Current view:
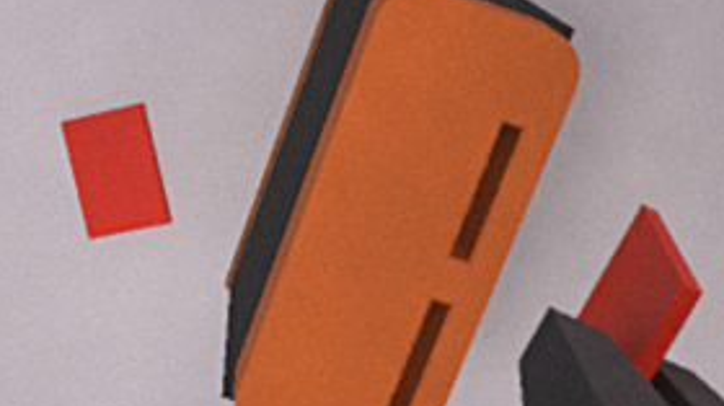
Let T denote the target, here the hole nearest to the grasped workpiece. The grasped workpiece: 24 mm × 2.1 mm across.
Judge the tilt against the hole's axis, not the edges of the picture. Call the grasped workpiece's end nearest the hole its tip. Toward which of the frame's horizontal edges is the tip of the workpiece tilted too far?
Toward the bottom edge

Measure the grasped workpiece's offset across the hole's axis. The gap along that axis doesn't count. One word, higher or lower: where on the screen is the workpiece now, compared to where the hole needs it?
higher

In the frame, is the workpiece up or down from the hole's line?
It's up from the line in the frame.

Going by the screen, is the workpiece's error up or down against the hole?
The error is up on the screen.

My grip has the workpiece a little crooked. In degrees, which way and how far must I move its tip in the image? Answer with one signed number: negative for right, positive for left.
10°

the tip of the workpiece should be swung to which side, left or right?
left

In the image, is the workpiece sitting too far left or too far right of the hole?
Right

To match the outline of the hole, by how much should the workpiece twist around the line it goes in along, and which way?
Anticlockwise, 6°.
